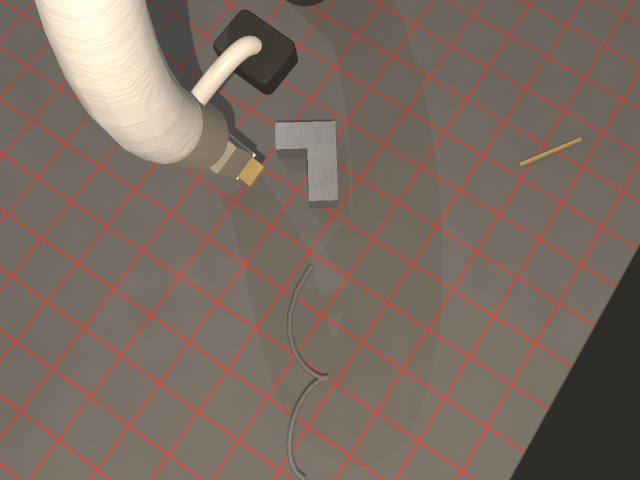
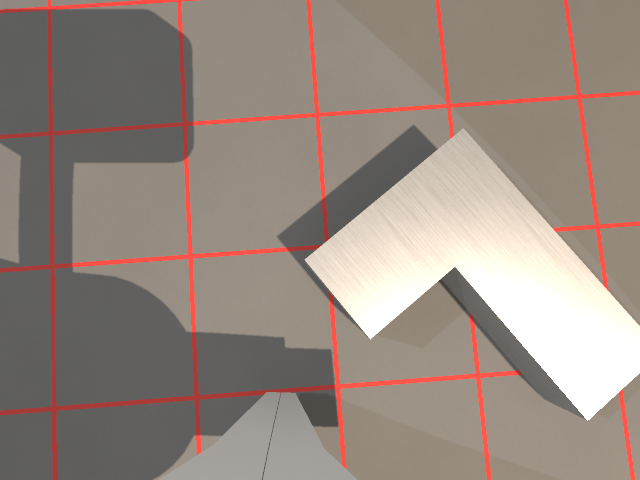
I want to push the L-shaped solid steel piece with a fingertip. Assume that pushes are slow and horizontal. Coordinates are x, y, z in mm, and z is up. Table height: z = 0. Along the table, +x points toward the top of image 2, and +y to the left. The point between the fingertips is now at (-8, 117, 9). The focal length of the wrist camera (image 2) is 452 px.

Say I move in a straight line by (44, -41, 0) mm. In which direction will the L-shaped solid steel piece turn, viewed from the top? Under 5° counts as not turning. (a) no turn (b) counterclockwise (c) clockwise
c
